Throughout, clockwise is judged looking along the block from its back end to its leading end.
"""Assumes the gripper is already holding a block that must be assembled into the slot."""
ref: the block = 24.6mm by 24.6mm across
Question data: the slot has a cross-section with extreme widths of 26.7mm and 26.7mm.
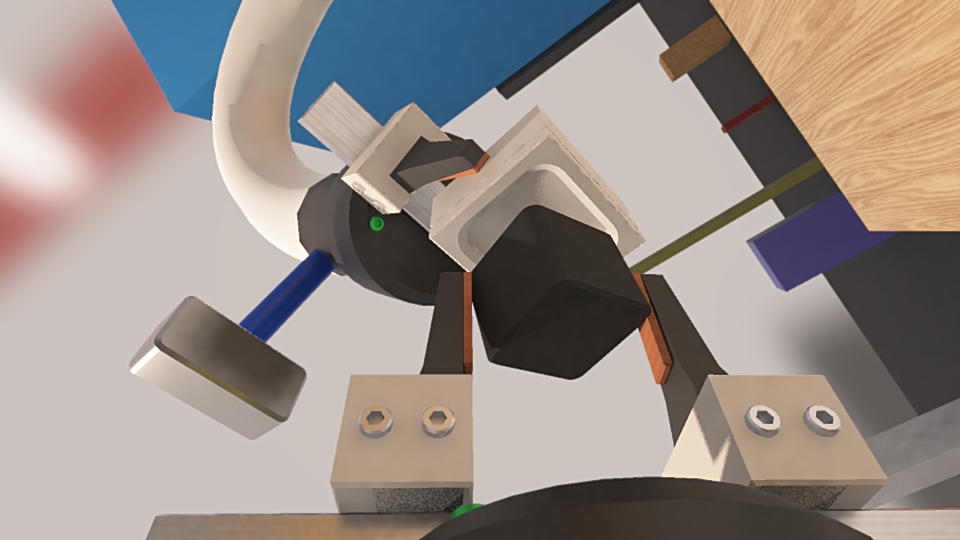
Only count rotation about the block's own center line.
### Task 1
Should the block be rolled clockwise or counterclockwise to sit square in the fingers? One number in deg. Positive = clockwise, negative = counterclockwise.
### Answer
-32
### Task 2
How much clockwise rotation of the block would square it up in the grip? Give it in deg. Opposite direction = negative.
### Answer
-32
